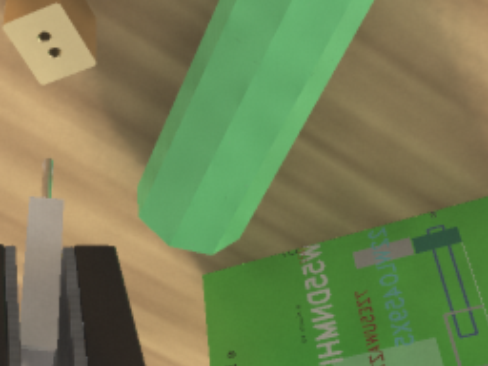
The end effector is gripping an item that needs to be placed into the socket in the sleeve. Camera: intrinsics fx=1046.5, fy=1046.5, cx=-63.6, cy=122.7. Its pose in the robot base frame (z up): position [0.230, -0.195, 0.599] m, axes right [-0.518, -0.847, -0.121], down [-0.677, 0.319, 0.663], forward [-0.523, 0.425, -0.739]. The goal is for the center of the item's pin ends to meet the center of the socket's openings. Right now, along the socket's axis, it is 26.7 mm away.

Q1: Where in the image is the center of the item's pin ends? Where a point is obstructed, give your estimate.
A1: [47, 170]
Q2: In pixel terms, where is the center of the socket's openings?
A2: [49, 45]
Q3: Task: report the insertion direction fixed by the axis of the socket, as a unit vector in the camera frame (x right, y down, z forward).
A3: [0.12, -0.66, 0.74]
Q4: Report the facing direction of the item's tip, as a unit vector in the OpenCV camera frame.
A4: [0.12, -0.66, 0.74]
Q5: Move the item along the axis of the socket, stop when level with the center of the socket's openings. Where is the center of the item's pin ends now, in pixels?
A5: [54, 53]
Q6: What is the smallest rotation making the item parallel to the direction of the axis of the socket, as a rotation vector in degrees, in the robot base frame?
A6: [0, 0, 0]
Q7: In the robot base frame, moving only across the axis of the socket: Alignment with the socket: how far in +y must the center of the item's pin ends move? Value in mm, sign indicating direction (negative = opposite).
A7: 0
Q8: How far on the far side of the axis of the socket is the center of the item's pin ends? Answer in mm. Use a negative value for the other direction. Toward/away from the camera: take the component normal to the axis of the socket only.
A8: 2
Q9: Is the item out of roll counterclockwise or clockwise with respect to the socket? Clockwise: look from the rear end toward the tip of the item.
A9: clockwise
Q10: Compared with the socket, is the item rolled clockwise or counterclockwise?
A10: clockwise
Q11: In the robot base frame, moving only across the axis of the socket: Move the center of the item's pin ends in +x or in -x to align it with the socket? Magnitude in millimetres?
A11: 2 mm +x
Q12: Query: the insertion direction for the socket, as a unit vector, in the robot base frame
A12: [0.00, 0.00, -1.00]
